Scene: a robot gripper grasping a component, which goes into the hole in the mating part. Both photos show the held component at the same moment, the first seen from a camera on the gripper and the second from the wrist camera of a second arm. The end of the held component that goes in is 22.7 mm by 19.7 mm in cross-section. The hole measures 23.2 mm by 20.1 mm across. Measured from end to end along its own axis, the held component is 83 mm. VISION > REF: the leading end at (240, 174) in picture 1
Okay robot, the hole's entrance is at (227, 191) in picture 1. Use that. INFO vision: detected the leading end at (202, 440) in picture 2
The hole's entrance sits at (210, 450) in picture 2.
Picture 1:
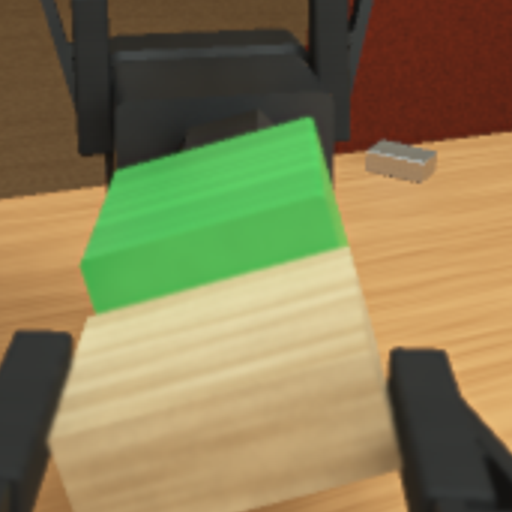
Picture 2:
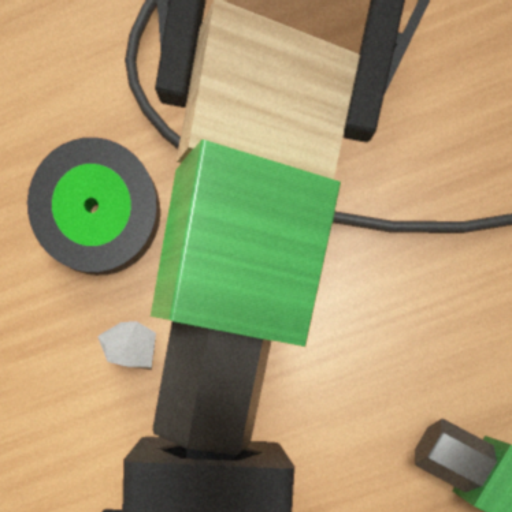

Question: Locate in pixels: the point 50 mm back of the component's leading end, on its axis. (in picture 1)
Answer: (234, 305)
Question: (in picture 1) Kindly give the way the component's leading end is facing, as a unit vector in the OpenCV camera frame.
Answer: [-0.01, -0.23, 0.97]
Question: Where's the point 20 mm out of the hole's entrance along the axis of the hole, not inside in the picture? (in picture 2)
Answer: (214, 362)
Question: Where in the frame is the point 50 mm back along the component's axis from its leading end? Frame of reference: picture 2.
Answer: (246, 209)
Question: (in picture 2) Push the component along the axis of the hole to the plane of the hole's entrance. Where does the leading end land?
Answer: (201, 453)
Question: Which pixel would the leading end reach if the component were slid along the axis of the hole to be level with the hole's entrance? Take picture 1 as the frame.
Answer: (238, 169)
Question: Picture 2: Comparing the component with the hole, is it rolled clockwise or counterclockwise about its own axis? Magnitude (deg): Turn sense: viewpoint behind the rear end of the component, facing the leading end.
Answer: Counterclockwise, 15°
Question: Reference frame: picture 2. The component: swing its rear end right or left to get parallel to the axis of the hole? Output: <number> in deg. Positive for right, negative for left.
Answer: -8
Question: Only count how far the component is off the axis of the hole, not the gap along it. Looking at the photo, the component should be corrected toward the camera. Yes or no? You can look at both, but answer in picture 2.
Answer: No
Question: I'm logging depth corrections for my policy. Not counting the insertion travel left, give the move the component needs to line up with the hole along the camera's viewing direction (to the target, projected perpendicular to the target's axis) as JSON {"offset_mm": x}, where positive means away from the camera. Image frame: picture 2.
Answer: {"offset_mm": 4}
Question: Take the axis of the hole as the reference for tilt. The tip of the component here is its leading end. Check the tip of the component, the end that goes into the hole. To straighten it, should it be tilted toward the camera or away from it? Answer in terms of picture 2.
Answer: Toward the camera
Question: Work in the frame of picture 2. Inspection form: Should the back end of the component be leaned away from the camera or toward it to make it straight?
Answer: The back end should be leaned 2° away from the camera.
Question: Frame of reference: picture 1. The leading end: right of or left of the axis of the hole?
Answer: Right
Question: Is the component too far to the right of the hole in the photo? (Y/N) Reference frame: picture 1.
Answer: Y
